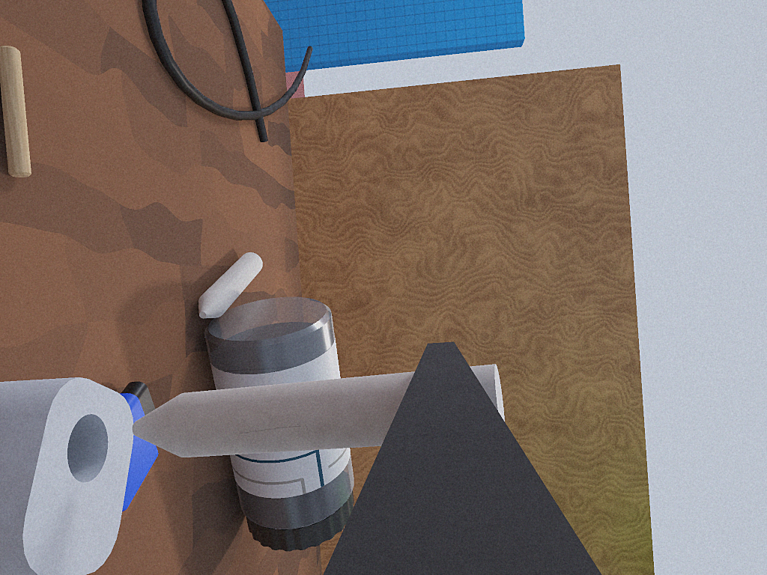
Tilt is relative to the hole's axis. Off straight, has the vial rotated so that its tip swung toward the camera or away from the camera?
Away from the camera

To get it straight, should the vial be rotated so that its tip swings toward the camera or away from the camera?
Toward the camera

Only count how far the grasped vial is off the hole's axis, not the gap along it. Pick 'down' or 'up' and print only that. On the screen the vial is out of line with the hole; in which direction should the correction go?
down
